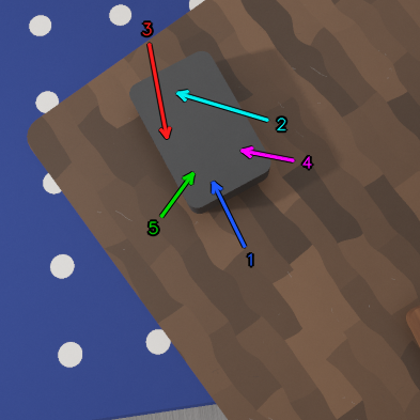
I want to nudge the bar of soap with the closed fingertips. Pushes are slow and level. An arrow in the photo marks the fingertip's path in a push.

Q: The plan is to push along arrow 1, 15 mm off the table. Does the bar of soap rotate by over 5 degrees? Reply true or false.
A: false
